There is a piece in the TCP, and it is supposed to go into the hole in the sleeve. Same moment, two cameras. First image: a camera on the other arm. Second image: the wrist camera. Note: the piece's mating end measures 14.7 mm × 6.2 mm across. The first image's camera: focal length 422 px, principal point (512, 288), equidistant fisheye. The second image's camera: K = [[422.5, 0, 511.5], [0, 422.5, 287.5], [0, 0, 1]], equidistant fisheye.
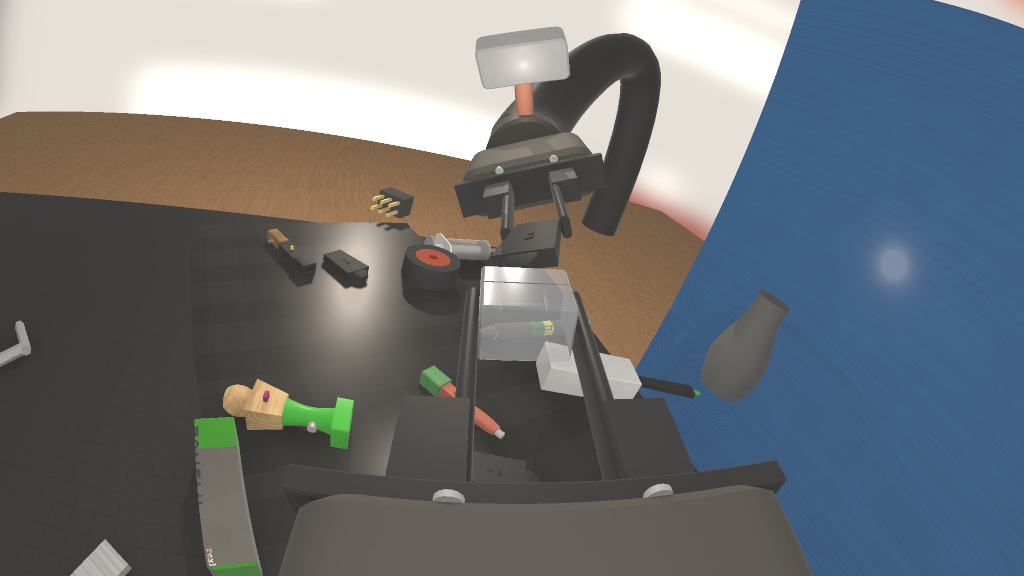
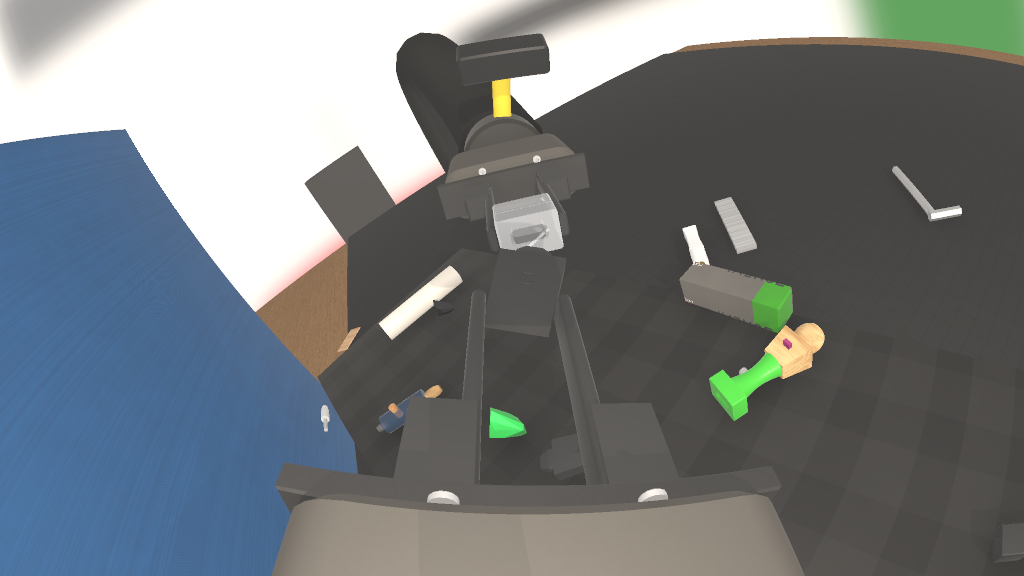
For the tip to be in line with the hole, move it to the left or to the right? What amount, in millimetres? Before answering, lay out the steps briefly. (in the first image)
Tip at (519, 270), hole at (522, 293)
Gap along the axis ≈ 16.5 mm
Pushed straight in, it lands at (522, 293)
Its miss has a component of 0.0 px to the right
Scale that way ≈ 3.02 px/mm
Offset = 0.0 / 3.02 = 0.0 mm
Answer: 0.0 mm

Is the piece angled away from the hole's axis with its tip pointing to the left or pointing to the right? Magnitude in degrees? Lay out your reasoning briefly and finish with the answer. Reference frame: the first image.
Tip at (519, 270)
30 mm back along its center line: (532, 241)
If it were straight, that would be at (516, 238)
The difference has a component of 16.5 px to the right
At about 2.33 px/mm, that's 16.5 / 2.33 = 7.1 mm
Its tail end leans asin(7.1 / 30) = 14° that way, so its tip points to the left
Answer: left, 14 degrees

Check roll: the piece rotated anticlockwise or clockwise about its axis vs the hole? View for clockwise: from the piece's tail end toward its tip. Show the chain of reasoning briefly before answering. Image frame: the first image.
Across its tip, its midline runs from (508, 272) to (531, 269)
Matched to the hole, that would run from (508, 268) to (531, 272)
So it's rolled about 17° clockwise
Answer: clockwise

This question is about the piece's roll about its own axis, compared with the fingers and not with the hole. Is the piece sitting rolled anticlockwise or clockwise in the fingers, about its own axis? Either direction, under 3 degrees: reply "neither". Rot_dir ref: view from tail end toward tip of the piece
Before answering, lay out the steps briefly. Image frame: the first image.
Across its tip, its midline runs from (508, 272) to (531, 269)
Square in the fingers, that would run from (508, 272) to (531, 269)
So it's rolled about 0°
Answer: neither

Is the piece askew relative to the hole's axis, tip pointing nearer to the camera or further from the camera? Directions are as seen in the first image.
nearer

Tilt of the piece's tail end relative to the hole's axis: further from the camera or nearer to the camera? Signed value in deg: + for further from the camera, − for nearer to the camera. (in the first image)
3

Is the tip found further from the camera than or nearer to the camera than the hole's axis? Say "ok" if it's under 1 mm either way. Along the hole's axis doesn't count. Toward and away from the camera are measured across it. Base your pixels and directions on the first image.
ok

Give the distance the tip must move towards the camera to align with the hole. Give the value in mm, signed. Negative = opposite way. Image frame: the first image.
-0.1
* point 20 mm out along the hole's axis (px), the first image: (519, 266)
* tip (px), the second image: (534, 251)
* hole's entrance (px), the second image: (529, 235)
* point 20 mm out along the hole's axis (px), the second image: (535, 254)
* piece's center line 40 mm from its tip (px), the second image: (520, 309)
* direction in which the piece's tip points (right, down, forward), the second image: [0.16, -0.54, 0.83]
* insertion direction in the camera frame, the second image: [-0.08, -0.49, 0.87]
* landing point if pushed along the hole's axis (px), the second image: (529, 235)
